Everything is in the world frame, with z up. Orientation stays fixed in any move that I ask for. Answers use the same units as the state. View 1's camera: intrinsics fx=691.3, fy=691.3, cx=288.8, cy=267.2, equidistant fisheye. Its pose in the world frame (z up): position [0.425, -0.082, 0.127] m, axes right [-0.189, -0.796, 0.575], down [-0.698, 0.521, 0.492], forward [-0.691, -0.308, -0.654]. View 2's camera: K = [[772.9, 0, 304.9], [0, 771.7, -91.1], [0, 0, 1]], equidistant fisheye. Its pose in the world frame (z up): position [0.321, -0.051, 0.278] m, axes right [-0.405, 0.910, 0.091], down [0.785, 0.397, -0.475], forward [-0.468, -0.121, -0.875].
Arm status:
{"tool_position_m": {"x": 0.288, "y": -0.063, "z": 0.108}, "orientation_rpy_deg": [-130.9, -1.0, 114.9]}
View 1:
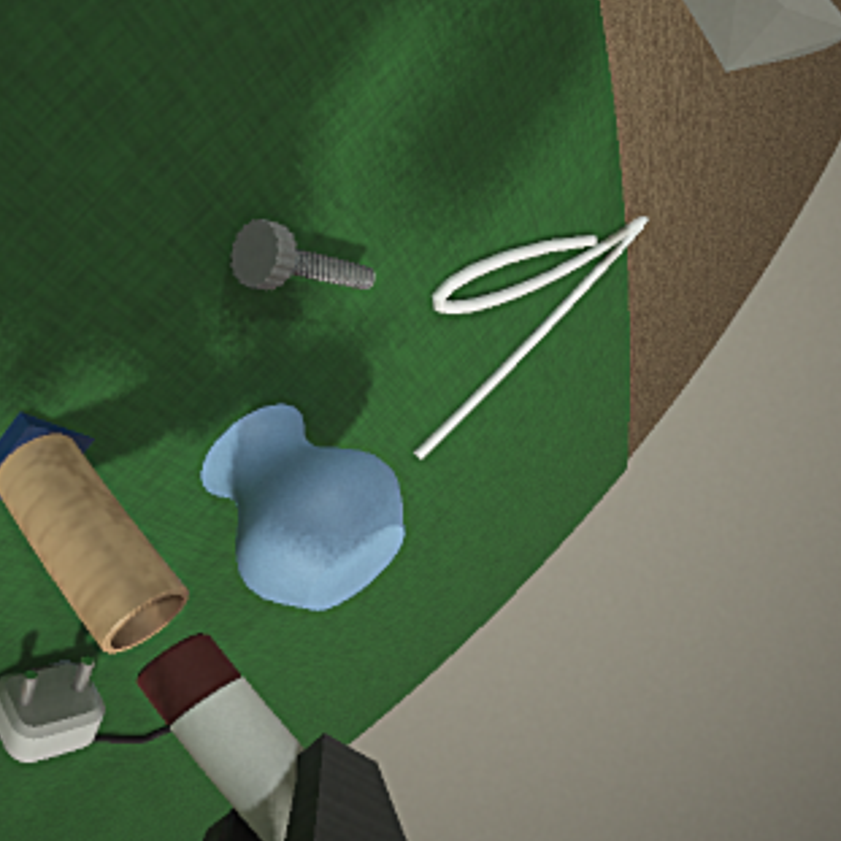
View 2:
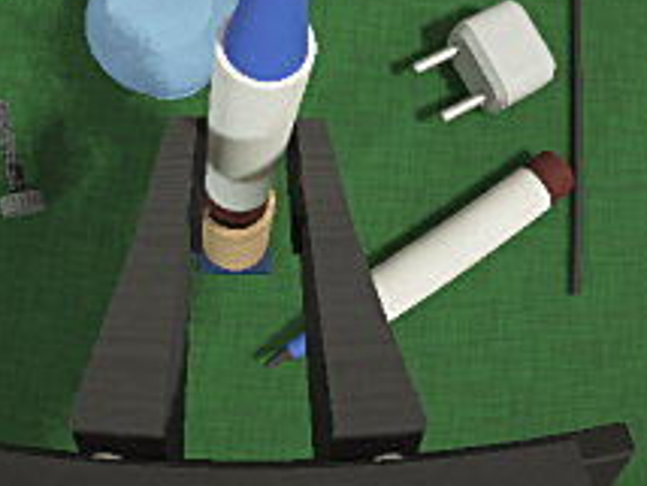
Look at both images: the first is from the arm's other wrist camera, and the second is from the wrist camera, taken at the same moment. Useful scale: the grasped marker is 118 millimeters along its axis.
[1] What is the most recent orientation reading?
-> [-130.9, -1.0, 114.9]
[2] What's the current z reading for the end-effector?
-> 0.108
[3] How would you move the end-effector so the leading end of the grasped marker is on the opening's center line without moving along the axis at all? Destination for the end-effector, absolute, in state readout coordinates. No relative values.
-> {"x": 0.287, "y": -0.063, "z": 0.108}
